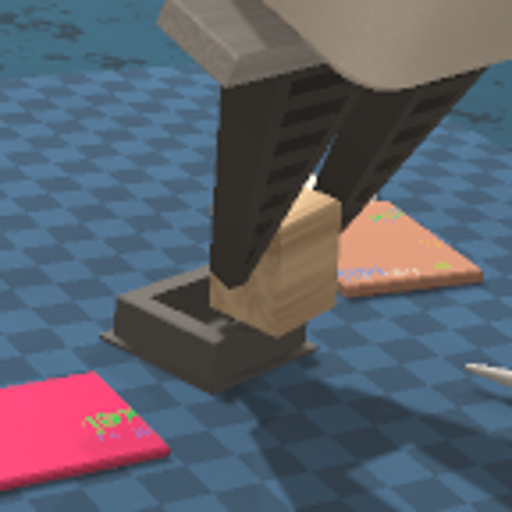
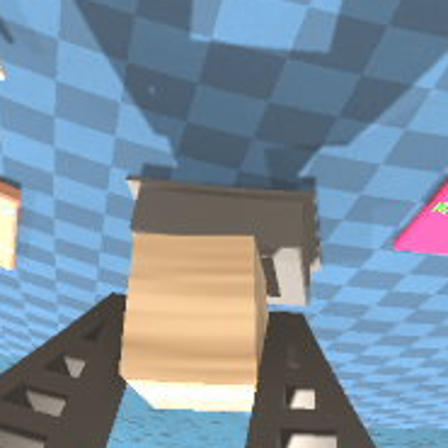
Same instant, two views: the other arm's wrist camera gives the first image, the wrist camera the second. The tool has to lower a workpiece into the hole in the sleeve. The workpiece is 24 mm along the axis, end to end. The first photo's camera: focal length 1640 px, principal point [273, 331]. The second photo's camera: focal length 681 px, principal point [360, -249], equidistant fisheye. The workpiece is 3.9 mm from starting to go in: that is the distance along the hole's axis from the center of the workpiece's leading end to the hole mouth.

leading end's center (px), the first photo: [273, 308]
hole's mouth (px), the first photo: [212, 300]
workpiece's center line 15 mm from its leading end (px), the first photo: [275, 241]
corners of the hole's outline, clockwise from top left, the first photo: [148, 297], [211, 275], [276, 304], [214, 328]
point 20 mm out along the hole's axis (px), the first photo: [220, 209]
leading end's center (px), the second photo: [203, 258]
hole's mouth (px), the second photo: [224, 274]
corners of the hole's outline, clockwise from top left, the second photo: [161, 247], [272, 258], [281, 297], [181, 287]
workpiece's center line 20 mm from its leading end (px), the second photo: [199, 374]
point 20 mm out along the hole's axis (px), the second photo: [210, 376]
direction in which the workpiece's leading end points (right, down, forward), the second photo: [-0.10, -0.38, 0.92]
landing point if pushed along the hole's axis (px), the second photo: [206, 237]
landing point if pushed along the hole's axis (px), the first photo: [271, 326]
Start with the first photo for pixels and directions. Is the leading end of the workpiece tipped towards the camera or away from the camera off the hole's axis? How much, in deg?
away, 5 degrees
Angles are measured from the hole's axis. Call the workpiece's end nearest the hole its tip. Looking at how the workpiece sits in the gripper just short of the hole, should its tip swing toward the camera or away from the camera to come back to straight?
Its tip should swing 5° toward the camera.
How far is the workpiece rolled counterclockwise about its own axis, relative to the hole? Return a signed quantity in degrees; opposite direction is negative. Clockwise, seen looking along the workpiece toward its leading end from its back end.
1
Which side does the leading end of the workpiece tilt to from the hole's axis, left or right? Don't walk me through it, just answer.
right
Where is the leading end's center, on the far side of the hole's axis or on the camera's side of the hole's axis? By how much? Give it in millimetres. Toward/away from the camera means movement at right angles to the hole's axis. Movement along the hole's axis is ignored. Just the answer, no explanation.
camera's side, 10 mm
